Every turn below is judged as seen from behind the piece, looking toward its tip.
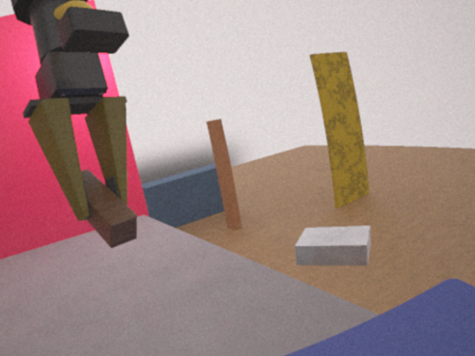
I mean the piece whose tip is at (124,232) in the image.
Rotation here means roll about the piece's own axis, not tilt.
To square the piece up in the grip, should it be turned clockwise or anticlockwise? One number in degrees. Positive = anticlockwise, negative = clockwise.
+9.5
